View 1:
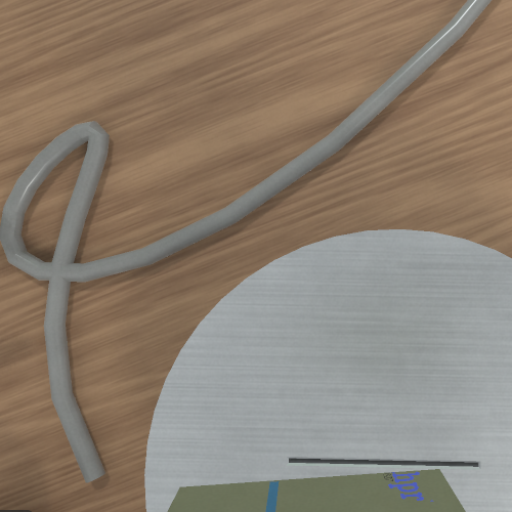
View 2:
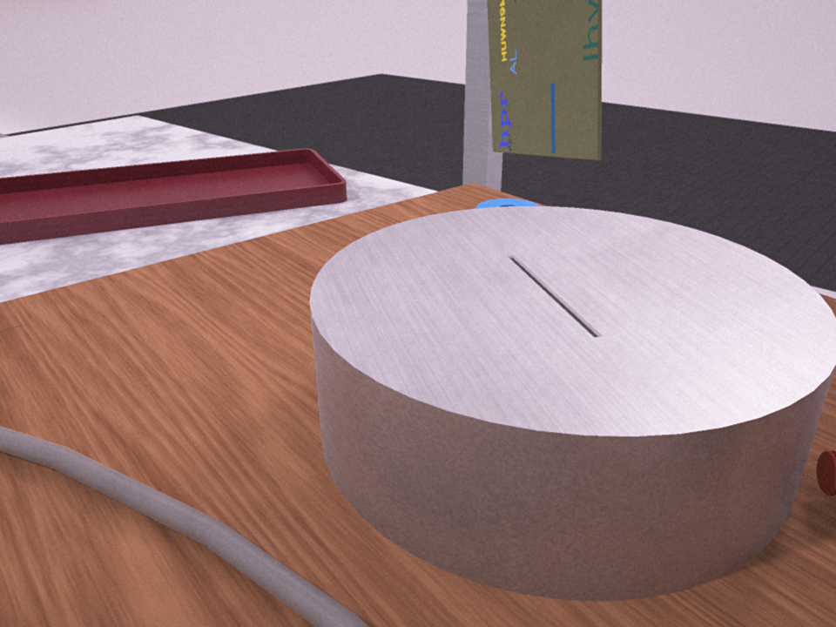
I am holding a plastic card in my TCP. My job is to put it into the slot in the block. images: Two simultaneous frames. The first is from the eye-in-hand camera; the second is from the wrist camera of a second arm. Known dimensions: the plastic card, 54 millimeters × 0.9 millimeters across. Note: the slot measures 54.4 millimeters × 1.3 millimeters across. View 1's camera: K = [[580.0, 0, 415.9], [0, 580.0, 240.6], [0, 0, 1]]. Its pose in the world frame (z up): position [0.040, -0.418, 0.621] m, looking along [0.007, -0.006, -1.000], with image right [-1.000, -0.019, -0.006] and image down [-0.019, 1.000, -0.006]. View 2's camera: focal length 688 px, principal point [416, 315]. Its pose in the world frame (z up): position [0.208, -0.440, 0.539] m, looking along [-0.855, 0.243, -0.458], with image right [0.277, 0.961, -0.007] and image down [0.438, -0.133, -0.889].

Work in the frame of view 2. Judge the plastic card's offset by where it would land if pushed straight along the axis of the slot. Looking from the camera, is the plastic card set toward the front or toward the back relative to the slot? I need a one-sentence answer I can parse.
It is set toward the front.
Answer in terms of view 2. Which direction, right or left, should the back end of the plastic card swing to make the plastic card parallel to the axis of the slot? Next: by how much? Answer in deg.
6 degrees right
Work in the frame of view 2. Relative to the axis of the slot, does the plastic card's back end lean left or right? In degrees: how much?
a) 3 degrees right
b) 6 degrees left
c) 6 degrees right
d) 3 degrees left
b
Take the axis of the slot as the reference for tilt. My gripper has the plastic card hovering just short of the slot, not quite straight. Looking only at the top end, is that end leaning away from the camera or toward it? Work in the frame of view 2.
Away from the camera.
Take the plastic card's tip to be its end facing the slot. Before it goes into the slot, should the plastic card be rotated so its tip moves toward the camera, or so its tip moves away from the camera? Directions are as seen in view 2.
It should be rotated so its tip moves away from the camera.
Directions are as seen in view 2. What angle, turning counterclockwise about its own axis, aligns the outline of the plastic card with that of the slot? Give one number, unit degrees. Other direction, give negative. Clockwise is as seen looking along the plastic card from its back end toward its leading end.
-1
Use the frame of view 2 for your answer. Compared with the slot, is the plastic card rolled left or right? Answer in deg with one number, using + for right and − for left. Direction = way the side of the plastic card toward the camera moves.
+1
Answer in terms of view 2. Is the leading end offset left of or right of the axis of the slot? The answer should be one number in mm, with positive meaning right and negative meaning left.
-5.5
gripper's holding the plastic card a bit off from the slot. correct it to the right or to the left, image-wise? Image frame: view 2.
to the right
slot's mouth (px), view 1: [383, 463]
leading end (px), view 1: [315, 479]
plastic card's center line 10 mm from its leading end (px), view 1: [316, 499]
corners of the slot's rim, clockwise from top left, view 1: [291, 459], [475, 463], [475, 467], [291, 463]
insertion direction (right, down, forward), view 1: [0.01, 0.01, 1.00]
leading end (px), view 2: [538, 155]
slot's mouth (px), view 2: [549, 291]
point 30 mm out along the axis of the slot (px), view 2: [558, 188]
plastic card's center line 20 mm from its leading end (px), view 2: [537, 65]
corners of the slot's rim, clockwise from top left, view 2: [510, 257], [514, 257], [597, 333], [593, 334]
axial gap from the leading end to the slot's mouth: 42.5 mm
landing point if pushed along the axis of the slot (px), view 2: [526, 315]
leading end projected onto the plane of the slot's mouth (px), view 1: [342, 419]
